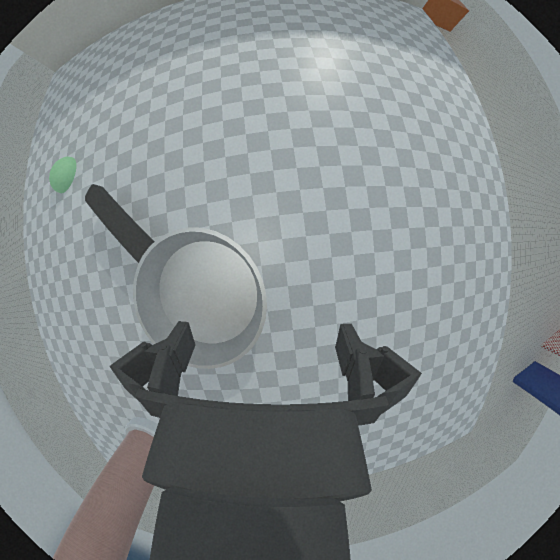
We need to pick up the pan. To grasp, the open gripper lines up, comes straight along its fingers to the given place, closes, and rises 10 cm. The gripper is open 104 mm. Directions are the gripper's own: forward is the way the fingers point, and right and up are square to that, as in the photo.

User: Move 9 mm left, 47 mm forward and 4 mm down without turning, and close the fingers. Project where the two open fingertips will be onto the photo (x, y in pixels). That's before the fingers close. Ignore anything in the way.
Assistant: (199, 302) and (315, 303)

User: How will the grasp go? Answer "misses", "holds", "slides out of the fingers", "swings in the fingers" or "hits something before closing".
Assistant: swings in the fingers
